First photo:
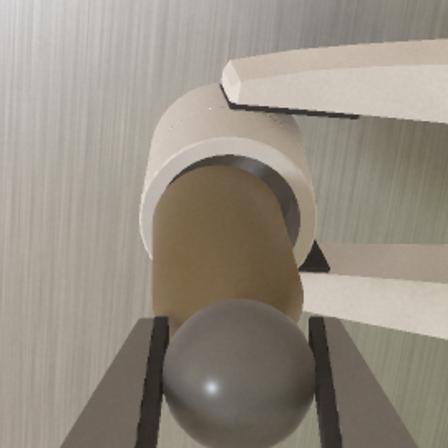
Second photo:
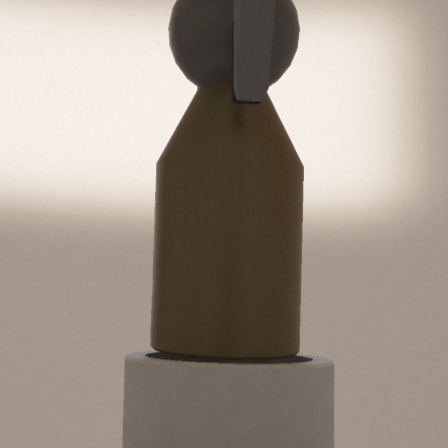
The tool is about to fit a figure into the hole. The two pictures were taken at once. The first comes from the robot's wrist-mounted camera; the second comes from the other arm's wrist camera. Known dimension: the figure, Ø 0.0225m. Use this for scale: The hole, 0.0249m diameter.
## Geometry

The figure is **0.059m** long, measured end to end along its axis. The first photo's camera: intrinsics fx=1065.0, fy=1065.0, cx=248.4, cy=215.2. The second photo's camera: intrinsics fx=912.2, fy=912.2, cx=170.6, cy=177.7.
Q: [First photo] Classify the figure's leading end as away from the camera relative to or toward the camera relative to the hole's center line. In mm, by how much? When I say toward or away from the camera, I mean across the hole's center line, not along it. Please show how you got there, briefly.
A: The first photo: leading end at (217, 225), hole at (228, 221)
The second photo: leading end at (224, 350), hole at (228, 356)
Let g be the gap along the axis, d the offset away from the first photo's camera, and s the offset to the right in the first photo
s ≈ -1.9 mm
In the first photo it looks 0.5 mm out along the axis: 0.41 g + 0.91 d + 0.01 s = 0.5
In the second photo it looks 0.9 mm out along the axis: 1.0 g - 0.02 d - 0.07 s = 0.9
Solving: g = 0.8 mm, d = 0.2 mm
Final answer: Away, 0.2 mm
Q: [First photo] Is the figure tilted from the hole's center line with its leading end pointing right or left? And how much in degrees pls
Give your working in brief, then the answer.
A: Leading end at (217, 225)
50 mm back along its center line: (240, 382)
If it were straight, that would be at (216, 383)
The difference has a component of 24.0 px right
At about 7.74 px/mm, that's 24.0 / 7.74 = 3.1 mm
Its tail end leans asin(3.1 / 50) = 4° that way, so its leading end points left
Final answer: Left, 4°
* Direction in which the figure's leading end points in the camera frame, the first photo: [-0.09, -0.40, 0.91]
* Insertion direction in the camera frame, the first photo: [-0.02, -0.40, 0.92]
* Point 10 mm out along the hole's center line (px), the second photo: (229, 289)
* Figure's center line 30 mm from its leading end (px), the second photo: (230, 152)
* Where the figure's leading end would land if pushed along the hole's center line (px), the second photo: (224, 355)
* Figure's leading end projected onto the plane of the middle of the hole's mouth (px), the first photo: (217, 223)
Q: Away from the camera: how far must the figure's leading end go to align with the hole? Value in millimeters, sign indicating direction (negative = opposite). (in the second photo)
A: -1.9
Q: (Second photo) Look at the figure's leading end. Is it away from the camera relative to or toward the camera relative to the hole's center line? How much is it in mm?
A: Away, 1.9 mm
